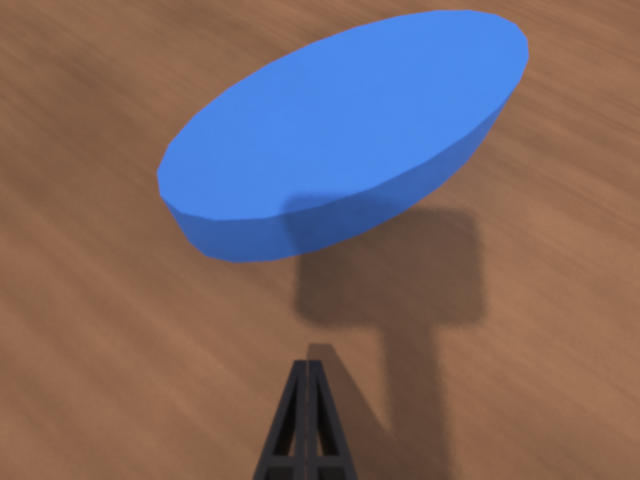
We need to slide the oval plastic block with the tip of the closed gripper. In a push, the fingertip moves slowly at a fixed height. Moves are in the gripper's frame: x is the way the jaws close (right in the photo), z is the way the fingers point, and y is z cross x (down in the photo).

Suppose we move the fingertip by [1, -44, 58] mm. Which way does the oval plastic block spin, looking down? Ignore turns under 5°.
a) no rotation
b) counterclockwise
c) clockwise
c
